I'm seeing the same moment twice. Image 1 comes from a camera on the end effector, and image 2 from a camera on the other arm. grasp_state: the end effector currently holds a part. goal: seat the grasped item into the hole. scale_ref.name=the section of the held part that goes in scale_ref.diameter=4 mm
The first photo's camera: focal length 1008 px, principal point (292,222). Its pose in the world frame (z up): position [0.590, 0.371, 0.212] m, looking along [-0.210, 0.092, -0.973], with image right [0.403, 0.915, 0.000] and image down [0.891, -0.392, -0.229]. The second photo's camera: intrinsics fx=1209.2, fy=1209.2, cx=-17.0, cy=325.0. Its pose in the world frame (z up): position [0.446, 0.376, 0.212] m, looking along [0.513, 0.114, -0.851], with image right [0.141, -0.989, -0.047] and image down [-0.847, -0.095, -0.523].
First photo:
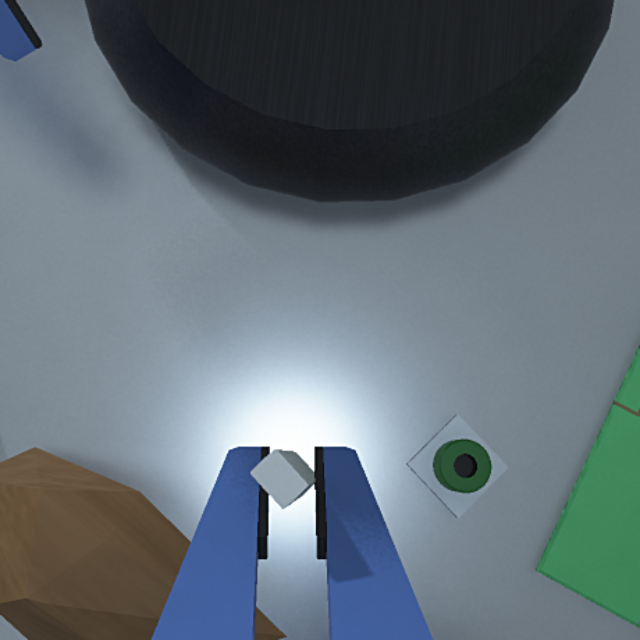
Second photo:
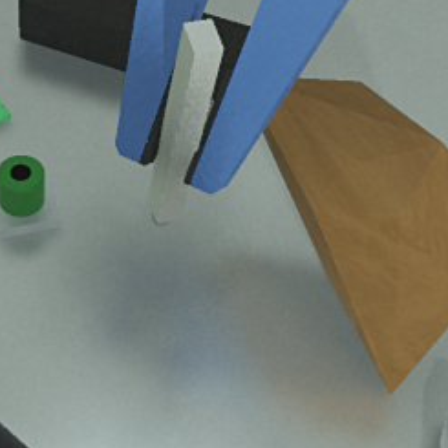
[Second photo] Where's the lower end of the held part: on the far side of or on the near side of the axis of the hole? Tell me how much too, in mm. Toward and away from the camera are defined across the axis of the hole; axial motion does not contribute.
Near side, 13.4 mm
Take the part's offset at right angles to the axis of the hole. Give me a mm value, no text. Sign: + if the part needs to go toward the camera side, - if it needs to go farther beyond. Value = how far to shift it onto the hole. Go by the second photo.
-13.4
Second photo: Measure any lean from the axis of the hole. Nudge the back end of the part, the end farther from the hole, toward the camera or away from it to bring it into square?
Away from it
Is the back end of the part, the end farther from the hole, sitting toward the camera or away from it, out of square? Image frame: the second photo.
Toward the camera
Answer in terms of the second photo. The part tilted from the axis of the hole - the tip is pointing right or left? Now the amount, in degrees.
Left, 3°
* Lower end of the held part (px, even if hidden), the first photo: (299,473)
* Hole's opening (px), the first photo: (465,465)
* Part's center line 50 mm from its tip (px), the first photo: (280,478)
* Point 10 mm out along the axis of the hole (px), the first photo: (474,466)
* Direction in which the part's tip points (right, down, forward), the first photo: [0.06, 0.23, 0.97]
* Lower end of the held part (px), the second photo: (160,221)
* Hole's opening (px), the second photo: (20,172)
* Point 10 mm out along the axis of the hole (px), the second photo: (19,141)
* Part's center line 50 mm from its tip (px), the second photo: (200,48)
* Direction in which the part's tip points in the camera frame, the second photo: [-0.01, 0.50, 0.87]
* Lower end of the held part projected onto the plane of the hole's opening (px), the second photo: (159,229)
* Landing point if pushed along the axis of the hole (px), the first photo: (299,473)
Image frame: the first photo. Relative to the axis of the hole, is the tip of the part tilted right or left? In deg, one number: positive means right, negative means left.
4
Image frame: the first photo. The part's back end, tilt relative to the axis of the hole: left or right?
Left
